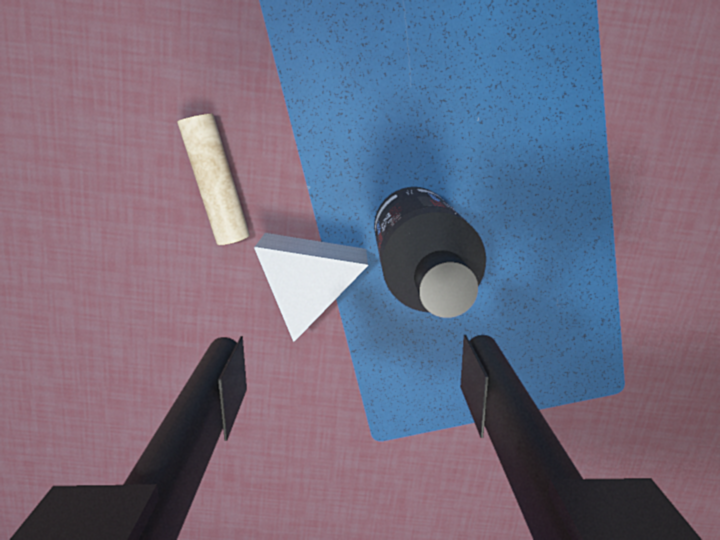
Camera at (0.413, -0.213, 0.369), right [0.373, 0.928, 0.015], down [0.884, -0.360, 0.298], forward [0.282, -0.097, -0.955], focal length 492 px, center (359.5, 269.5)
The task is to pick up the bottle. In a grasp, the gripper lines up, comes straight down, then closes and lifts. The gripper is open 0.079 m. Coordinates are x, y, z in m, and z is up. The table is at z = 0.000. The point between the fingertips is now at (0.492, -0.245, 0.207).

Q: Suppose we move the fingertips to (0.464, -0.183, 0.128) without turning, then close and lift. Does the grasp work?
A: No

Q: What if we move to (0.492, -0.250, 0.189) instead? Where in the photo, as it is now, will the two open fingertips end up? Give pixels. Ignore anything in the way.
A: (242, 345) and (440, 344)

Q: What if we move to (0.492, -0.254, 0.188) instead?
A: (234, 347) and (429, 346)
